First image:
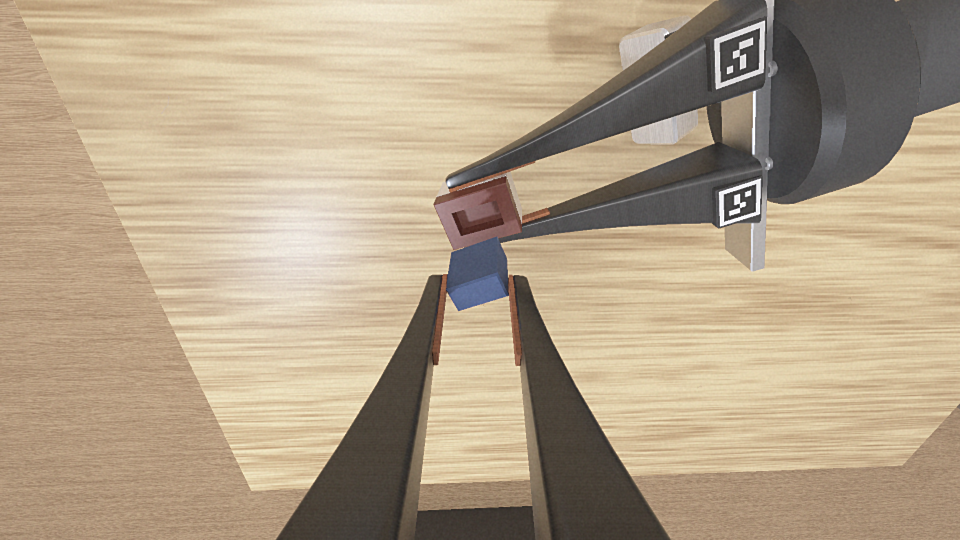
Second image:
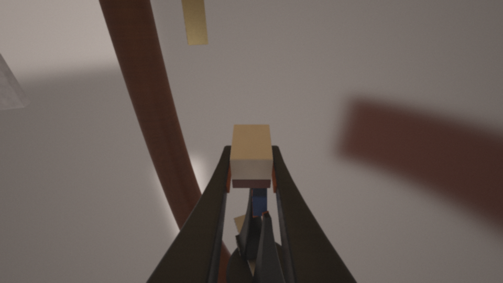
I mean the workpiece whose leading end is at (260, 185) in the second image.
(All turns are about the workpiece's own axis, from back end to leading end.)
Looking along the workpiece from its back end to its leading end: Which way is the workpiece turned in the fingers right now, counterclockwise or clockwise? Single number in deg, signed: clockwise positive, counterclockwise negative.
-24
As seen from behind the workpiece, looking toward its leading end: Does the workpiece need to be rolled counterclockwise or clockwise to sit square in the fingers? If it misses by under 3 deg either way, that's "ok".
clockwise
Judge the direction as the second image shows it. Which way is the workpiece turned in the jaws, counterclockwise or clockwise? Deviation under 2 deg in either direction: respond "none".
clockwise
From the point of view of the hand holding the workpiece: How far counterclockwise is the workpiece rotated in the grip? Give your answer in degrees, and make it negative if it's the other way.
24
